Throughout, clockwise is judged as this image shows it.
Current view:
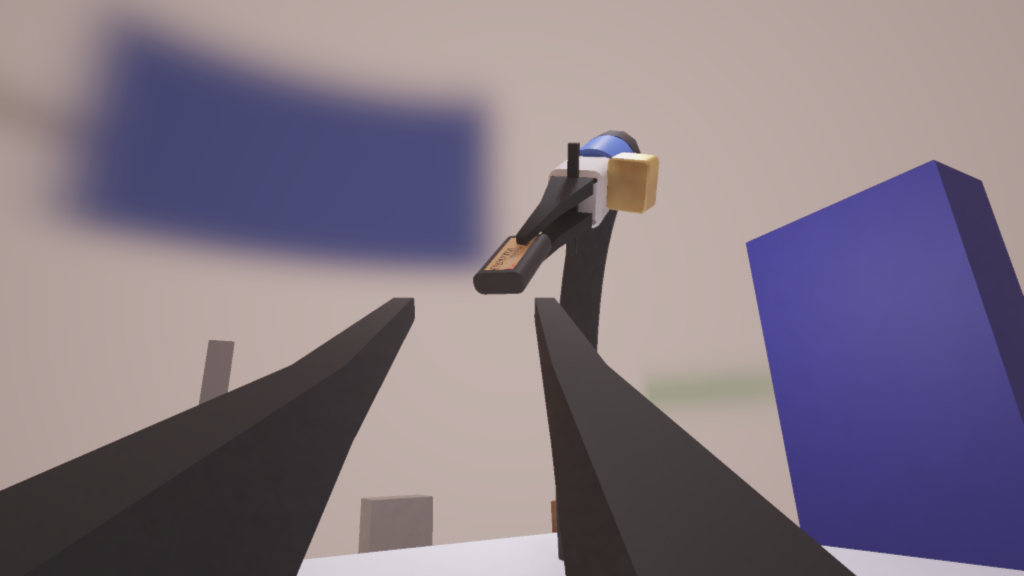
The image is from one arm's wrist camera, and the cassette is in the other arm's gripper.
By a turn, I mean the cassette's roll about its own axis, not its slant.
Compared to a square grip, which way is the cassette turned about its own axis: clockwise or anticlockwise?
Anticlockwise
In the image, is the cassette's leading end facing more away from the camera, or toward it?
Toward
